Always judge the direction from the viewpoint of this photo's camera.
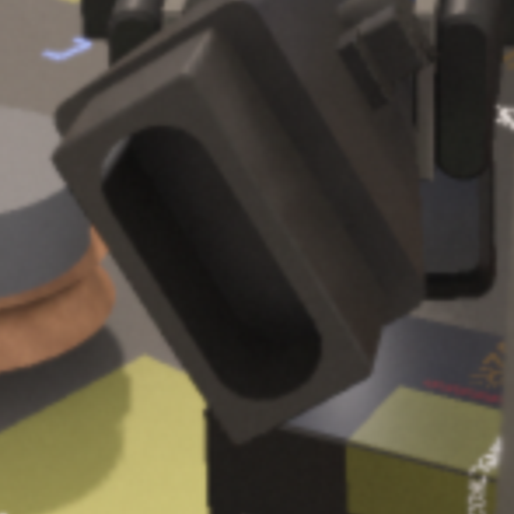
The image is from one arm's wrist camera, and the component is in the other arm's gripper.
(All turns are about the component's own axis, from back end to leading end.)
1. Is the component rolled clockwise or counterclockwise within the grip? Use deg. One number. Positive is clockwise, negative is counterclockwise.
-32
